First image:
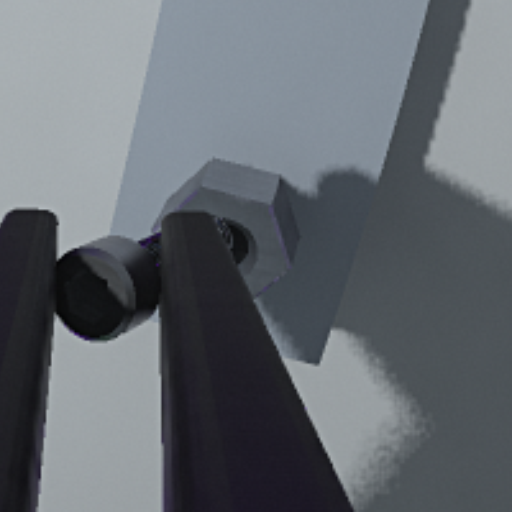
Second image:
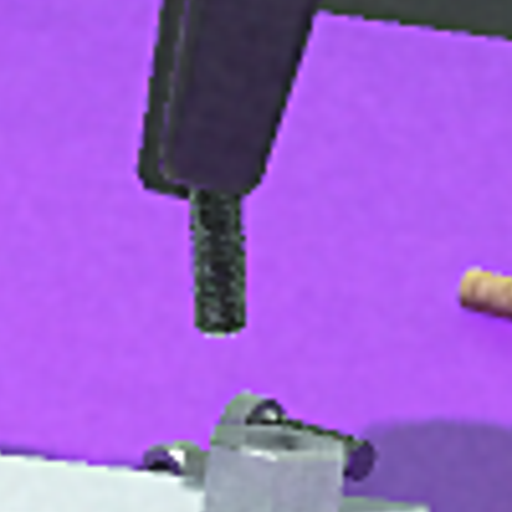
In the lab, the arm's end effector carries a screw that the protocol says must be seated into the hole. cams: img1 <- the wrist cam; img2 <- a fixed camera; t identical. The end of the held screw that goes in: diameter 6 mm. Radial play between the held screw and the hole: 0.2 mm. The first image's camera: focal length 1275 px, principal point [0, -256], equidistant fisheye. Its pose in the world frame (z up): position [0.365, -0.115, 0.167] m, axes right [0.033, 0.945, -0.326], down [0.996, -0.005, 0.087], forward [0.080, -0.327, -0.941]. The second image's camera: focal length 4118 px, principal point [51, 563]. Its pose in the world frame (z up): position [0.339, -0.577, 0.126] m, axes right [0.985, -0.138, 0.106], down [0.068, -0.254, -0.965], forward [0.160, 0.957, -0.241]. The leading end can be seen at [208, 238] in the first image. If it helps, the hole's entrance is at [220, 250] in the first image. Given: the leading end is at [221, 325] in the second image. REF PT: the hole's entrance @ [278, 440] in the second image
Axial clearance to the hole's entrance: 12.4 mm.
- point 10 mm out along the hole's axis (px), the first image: [205, 290]
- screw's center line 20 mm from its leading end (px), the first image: [114, 284]
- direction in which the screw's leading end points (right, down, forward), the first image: [0.58, 0.11, 0.81]
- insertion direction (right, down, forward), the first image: [0.33, -0.09, 0.94]
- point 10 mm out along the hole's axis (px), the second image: [289, 352]
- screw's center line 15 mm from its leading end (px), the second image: [216, 204]
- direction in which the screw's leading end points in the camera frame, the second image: [0.06, 0.85, 0.53]
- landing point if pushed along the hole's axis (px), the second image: [208, 434]
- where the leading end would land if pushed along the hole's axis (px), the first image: [227, 192]
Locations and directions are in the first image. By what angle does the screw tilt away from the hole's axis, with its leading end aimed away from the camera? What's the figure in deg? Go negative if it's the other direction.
6.2
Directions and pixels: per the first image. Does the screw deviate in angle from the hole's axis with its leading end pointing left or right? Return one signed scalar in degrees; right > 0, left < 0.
19.1
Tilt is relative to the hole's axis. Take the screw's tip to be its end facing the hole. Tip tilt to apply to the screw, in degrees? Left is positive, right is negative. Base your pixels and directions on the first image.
+19.1°
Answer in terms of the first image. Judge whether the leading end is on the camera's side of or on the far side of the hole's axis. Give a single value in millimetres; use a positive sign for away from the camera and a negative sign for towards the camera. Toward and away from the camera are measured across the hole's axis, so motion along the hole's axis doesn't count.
-8
